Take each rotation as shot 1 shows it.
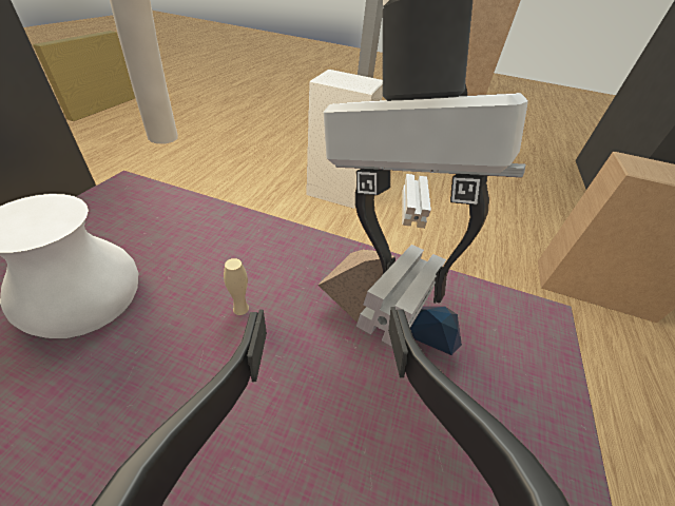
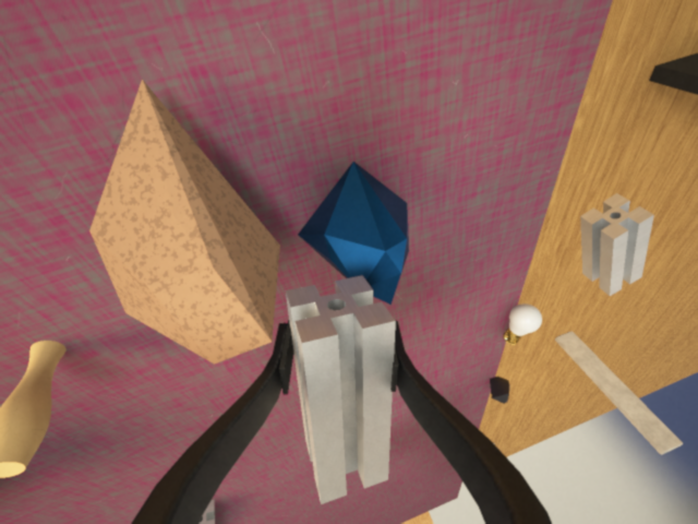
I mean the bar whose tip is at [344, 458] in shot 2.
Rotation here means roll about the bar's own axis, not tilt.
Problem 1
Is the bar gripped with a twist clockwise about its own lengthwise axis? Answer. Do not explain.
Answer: Yes
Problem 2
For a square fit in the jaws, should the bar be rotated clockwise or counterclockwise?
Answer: Counterclockwise
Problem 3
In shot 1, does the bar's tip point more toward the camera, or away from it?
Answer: Toward
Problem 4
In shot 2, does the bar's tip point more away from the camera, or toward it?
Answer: Away
